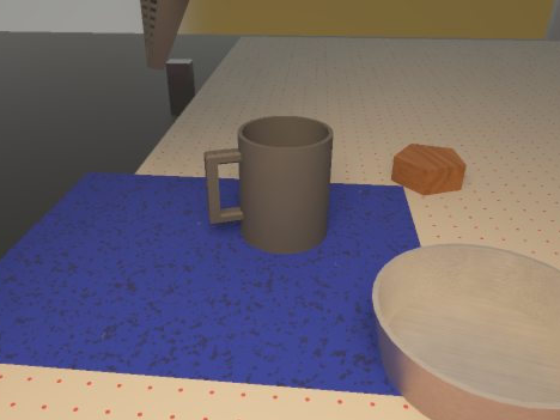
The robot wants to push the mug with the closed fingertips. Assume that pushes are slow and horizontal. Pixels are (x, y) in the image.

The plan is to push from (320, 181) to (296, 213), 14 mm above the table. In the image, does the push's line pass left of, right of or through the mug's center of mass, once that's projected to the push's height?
Right of it

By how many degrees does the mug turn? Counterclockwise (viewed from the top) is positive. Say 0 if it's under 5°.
-18
